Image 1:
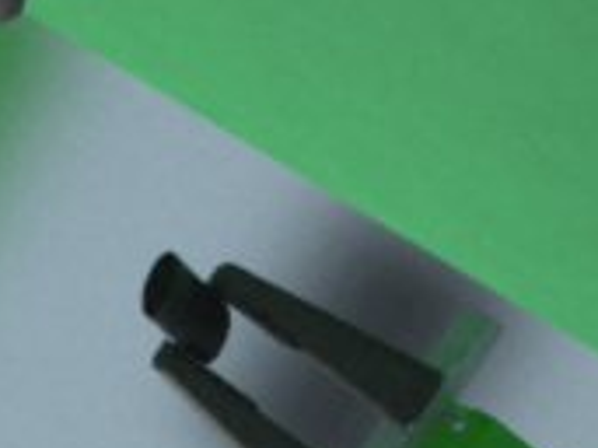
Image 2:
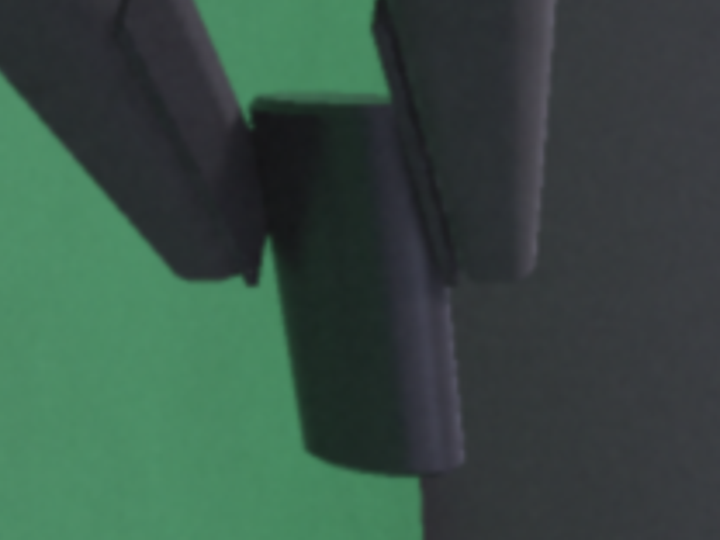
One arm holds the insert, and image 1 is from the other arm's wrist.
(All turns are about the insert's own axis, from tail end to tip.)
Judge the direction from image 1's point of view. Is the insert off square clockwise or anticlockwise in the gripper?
anticlockwise
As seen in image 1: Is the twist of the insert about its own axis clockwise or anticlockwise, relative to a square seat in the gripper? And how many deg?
22 deg anticlockwise
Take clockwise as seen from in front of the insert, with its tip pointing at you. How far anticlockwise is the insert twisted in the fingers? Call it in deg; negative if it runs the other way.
22
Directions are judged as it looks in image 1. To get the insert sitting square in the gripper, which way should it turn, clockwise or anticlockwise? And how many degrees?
22 deg clockwise
